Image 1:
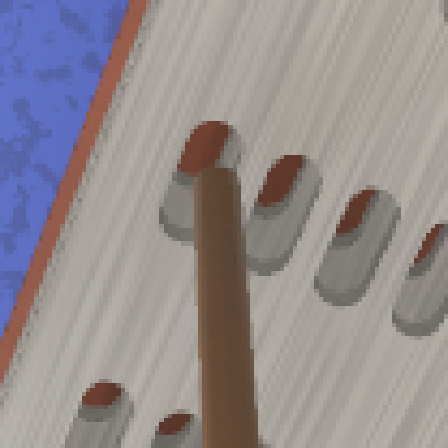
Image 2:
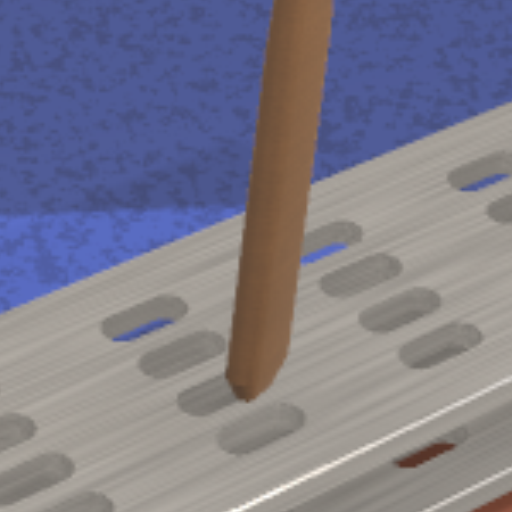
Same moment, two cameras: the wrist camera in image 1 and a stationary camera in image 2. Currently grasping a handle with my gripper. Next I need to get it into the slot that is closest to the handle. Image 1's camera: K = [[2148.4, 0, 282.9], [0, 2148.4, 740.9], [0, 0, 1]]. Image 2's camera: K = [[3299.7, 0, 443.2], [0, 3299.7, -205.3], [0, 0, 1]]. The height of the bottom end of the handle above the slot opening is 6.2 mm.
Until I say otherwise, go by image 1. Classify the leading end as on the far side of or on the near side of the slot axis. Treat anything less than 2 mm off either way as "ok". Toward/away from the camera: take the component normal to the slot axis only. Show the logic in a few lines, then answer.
Image 1: leading end at (217, 205), slot at (200, 182)
Image 2: leading end at (253, 388), slot at (261, 428)
Let g be the gap along the axis, d the offset away from image 1's camera, and s the offset to the right in image 1
s ≈ 2.1 mm
In image 1 it looks 2.1 mm out along the axis: 0.31 g + 0.95 d - 0.01 s = 2.1
In image 2 it looks 5.5 mm out along the axis: 0.75 g + 0.56 d + 0.35 s = 5.5
Solving: g = 6.2 mm, d = 0.2 mm
=> ok
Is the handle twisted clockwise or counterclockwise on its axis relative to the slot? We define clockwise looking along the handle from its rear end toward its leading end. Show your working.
Across its leading end, its midline runs from (203, 205) to (231, 204)
Matched to the slot, that would run from (204, 200) to (230, 210)
So it's rolled about 25° counterclockwise
=> Counterclockwise
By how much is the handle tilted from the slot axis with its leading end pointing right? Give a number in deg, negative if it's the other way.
-4
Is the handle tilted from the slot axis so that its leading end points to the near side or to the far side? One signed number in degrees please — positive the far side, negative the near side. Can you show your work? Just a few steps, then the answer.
If it were straight, the handle would be seen about 19° from end-on
It's seen about 28° from end-on
Its rear end leans 28 - 19 = 9° to the far side, so its leading end points to the near side
=> -9
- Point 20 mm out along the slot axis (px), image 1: (194, 244)
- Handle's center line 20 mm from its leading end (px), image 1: (222, 299)
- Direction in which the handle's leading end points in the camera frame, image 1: [-0.05, -0.66, 0.75]
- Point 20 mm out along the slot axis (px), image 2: (272, 320)
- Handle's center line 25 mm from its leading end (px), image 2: (273, 233)
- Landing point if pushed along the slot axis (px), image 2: (250, 421)
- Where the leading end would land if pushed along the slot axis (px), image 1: (218, 186)
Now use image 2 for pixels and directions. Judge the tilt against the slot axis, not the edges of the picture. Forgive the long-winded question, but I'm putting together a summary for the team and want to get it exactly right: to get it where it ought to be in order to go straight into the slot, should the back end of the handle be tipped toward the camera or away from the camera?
Toward
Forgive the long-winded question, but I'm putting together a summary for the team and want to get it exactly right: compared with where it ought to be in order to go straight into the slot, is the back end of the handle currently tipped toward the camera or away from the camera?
Away
